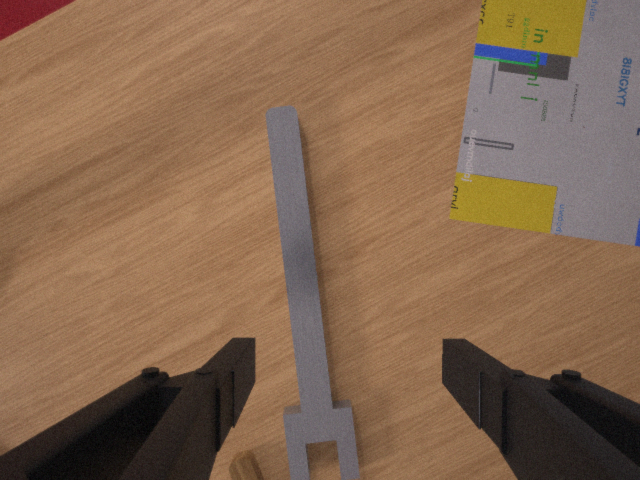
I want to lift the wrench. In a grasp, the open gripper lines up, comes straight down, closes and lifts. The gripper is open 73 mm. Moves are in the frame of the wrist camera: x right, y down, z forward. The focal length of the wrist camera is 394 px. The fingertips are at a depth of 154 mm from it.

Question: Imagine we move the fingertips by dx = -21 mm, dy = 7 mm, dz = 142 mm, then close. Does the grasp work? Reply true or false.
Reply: true
